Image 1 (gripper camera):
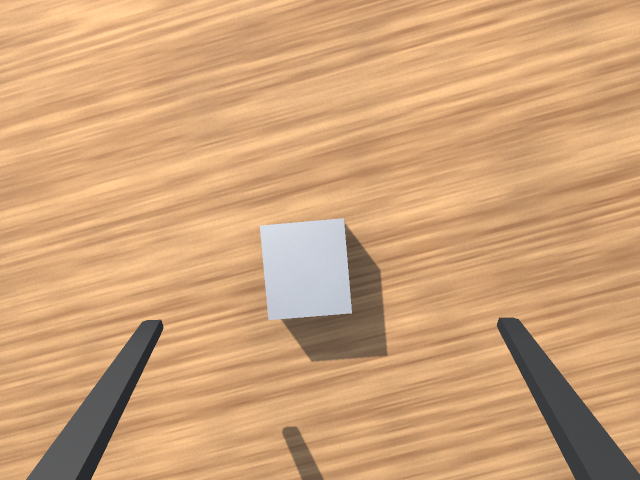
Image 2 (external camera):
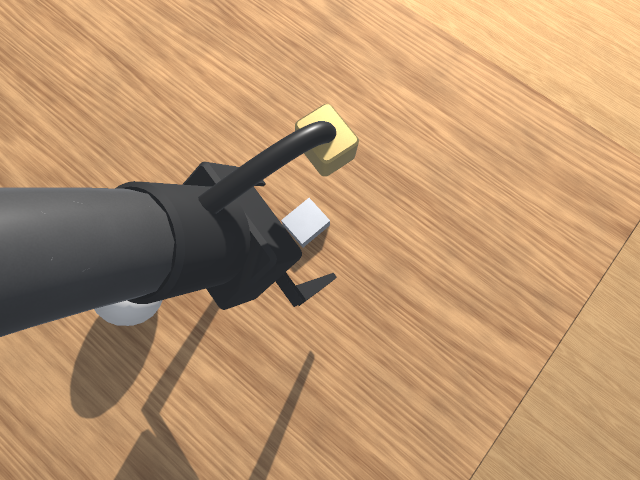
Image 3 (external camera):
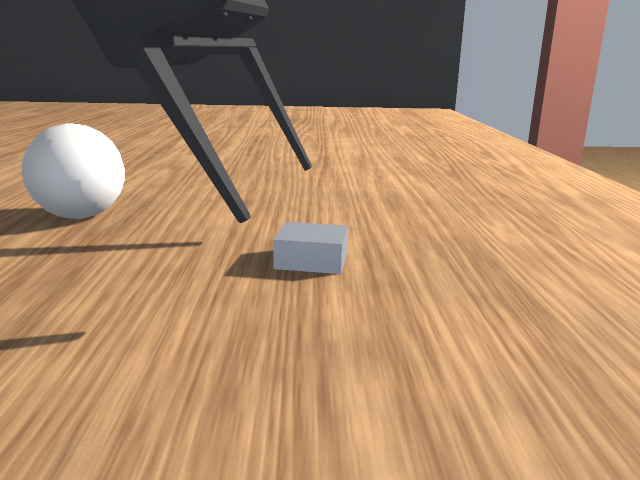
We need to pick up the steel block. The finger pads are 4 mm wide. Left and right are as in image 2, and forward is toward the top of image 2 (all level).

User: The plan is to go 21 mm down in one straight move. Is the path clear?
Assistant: Yes.
